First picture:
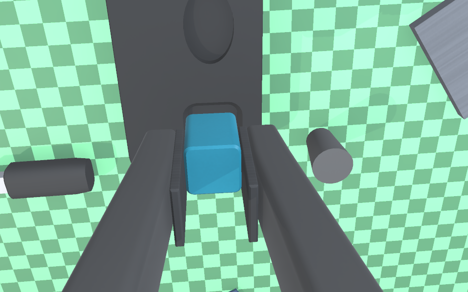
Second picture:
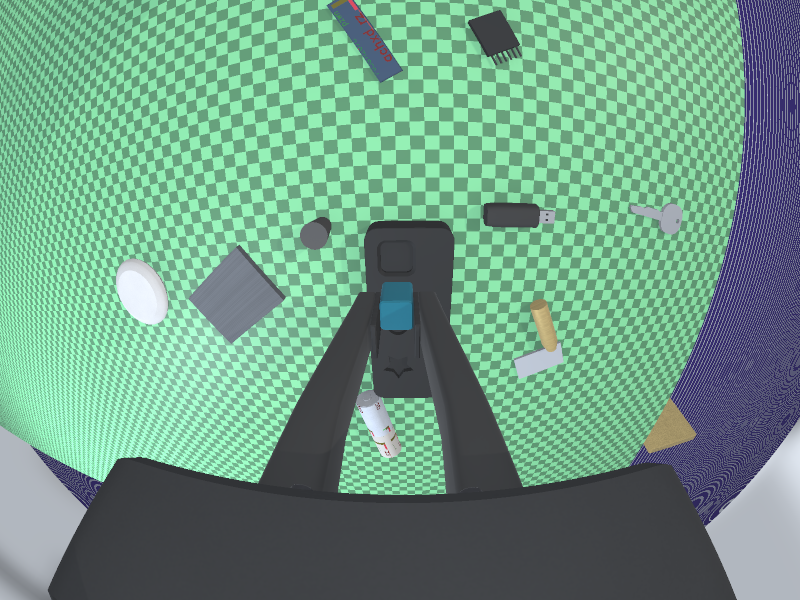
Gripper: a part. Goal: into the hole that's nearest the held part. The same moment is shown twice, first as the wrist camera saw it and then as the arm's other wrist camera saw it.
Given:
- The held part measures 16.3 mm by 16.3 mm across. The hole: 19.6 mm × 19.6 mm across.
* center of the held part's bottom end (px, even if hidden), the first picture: (211, 134)
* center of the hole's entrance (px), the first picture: (213, 129)
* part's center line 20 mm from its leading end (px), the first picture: (213, 165)
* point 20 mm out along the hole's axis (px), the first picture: (214, 154)
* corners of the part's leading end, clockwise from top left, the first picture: (187, 115), (233, 113), (234, 152), (190, 155)
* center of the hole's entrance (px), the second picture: (396, 258)
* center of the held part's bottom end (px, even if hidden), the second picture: (397, 295)
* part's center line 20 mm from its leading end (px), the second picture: (396, 313)
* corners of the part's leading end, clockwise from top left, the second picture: (383, 282), (411, 282), (411, 306), (384, 307)
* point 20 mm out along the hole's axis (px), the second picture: (395, 271)
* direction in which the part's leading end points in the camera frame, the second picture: [0.01, -0.46, 0.89]
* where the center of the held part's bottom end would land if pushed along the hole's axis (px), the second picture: (398, 276)
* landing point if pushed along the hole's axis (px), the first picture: (210, 103)
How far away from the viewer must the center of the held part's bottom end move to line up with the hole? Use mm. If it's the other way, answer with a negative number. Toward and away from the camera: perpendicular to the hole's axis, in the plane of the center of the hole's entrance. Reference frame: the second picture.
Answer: -11.3
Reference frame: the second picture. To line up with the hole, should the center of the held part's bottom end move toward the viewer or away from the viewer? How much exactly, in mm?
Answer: toward, 11.3 mm
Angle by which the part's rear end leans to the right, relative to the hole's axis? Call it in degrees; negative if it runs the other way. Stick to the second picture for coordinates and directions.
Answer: 0
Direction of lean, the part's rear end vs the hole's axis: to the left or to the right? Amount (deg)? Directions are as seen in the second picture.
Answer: 0°
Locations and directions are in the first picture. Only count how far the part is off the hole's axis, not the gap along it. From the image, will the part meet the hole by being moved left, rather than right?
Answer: No
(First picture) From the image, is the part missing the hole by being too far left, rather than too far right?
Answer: Yes
